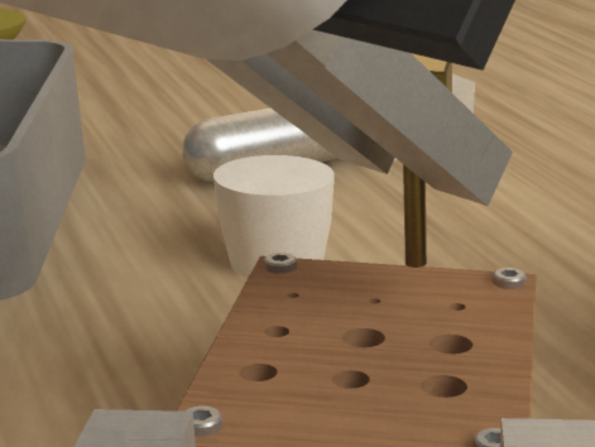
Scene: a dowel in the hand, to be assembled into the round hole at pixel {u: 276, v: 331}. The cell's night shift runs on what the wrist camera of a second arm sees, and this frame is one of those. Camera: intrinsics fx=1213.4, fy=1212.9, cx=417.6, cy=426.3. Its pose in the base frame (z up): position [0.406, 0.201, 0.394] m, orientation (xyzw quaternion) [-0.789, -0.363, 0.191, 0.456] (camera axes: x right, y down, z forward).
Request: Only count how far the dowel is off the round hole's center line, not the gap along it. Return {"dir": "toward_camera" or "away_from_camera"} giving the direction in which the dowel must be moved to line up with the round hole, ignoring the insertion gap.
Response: {"dir": "toward_camera"}

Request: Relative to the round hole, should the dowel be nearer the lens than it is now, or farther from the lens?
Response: Nearer

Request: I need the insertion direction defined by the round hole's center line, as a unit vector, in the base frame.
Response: [0.00, 0.00, -1.00]

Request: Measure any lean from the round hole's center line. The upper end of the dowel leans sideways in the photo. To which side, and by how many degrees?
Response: Left, 3°

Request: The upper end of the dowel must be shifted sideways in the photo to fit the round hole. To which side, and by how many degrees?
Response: Right, 3°

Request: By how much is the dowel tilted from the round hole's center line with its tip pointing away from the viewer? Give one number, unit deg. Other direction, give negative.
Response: 0

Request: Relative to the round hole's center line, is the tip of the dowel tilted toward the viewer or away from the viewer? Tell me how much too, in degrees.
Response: 0 degrees

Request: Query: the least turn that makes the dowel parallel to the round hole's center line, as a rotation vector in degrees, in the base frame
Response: [-2, 2, 0]

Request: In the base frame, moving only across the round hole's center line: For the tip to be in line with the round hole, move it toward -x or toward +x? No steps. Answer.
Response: -x

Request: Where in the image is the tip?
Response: (415, 263)

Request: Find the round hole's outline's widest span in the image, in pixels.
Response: 25 px

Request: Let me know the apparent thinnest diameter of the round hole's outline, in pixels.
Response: 11 px

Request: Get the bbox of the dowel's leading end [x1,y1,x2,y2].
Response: [405, 259, 426, 267]

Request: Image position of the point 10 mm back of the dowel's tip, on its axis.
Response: (415, 213)

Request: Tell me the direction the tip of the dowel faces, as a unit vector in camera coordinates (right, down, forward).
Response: [0.02, 0.86, 0.51]

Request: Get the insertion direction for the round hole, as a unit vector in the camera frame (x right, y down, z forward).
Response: [-0.03, 0.86, 0.51]

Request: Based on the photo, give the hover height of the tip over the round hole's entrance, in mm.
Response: 9 mm

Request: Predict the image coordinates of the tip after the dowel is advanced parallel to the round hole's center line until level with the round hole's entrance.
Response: (414, 304)

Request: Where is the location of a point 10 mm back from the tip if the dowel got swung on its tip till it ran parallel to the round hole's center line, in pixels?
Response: (417, 213)
